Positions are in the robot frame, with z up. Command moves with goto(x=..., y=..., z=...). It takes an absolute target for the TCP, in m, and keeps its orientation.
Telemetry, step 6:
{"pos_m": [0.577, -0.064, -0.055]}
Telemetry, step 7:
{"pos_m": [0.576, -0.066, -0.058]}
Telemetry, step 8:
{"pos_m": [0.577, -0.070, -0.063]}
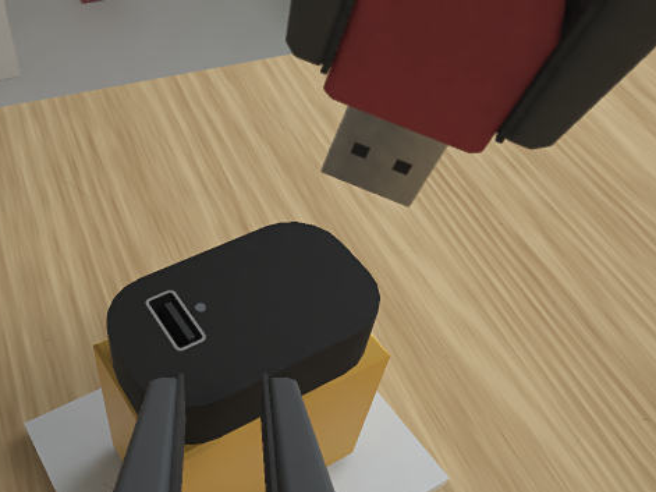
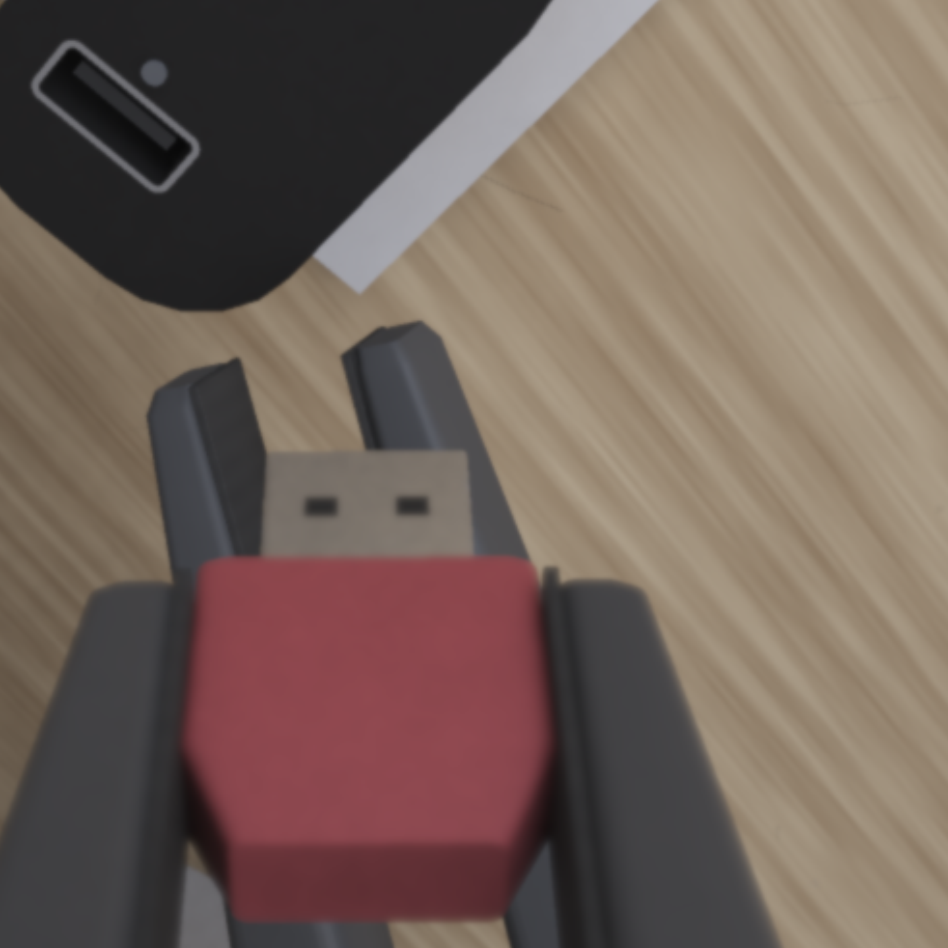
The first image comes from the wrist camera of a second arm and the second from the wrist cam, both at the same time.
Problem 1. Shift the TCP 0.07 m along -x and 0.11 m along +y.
goto(x=0.507, y=0.040, z=-0.063)

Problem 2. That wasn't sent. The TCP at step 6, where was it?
[0.577, -0.064, -0.055]
